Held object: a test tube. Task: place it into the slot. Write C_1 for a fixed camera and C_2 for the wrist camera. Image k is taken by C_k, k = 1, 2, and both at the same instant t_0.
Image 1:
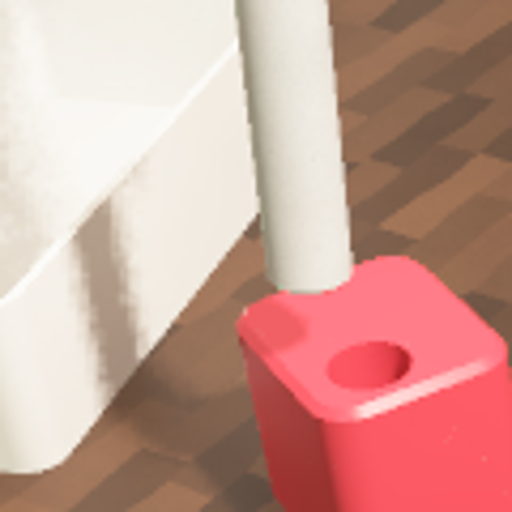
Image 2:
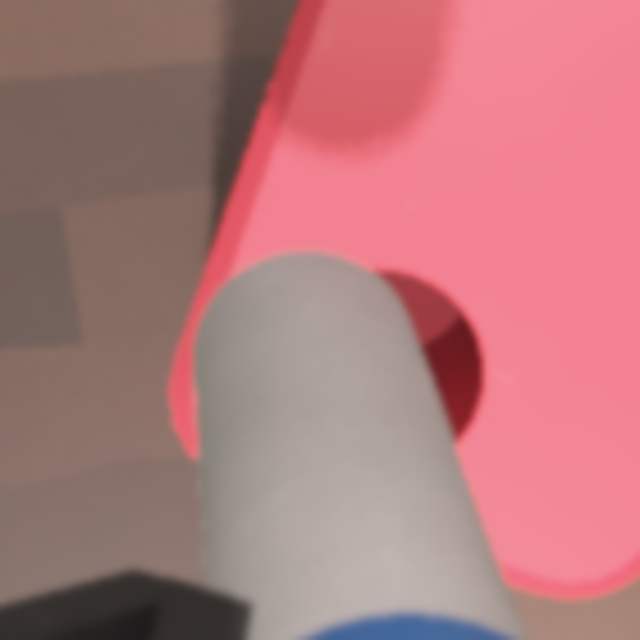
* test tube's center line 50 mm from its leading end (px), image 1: (285, 46)
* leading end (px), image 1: (310, 276)

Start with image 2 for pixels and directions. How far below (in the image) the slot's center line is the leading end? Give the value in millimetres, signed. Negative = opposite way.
-7
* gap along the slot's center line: 23 mm
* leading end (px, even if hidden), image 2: (303, 356)
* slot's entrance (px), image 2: (377, 373)

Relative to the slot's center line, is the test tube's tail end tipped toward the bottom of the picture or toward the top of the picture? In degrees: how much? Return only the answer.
down, 1°
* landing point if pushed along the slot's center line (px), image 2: (313, 294)
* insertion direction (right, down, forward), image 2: [0.00, -0.19, 0.98]
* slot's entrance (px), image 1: (369, 365)
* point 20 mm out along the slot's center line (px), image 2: (374, 434)
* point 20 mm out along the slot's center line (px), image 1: (354, 285)

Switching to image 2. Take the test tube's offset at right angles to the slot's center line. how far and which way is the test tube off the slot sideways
5 mm left

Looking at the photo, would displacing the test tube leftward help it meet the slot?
No
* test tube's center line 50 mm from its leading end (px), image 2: (345, 553)

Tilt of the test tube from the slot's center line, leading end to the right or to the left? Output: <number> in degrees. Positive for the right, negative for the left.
-5
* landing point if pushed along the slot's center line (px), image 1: (328, 367)

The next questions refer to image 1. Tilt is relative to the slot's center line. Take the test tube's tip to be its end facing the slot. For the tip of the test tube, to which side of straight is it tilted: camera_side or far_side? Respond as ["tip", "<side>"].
["tip", "camera_side"]

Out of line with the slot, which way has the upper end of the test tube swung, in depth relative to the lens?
Away from the lens
